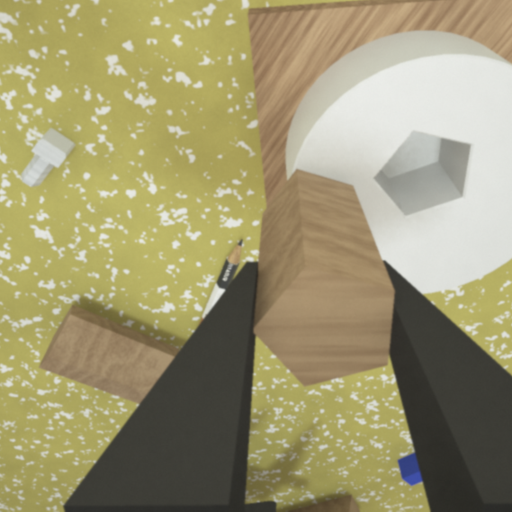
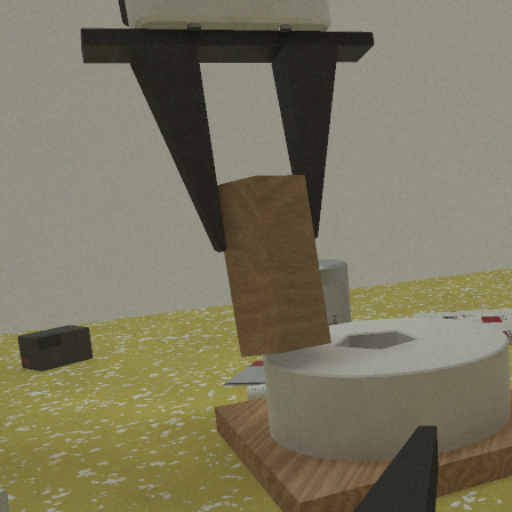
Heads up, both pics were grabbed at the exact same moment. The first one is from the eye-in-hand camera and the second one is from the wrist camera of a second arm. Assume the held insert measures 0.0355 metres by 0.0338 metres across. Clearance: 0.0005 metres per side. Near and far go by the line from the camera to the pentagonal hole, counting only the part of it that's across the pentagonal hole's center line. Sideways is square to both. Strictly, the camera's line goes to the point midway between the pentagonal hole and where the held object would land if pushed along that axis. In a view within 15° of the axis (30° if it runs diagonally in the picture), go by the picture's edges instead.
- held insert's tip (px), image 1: (311,212)
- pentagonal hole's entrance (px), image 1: (425,175)
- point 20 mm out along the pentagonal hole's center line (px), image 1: (443,205)
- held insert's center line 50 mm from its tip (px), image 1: (322,287)
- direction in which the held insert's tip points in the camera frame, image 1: [0.00, -0.37, 0.93]
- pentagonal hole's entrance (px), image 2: (376,339)
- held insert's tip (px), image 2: (287,348)
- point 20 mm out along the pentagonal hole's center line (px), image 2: (373,295)
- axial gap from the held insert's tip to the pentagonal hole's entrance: 4 mm
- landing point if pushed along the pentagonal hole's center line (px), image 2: (288,359)
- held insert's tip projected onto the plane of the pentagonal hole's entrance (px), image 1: (310,206)

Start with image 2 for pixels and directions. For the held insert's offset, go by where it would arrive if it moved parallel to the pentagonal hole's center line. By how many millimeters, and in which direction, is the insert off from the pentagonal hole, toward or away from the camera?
24 mm toward the camera

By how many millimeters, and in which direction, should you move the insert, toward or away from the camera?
24 mm away from the camera

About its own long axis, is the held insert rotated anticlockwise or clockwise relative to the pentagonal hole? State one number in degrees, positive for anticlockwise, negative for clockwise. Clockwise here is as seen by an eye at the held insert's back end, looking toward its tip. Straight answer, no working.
-3

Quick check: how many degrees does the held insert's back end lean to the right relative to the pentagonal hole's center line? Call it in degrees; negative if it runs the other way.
-5

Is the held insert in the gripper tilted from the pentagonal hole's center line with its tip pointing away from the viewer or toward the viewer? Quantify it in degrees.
toward, 9°

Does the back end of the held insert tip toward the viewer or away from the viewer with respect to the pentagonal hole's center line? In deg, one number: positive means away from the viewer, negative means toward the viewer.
9

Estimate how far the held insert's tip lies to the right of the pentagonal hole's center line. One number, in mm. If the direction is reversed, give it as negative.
-37

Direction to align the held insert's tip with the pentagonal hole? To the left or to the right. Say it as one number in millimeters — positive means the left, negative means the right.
-37
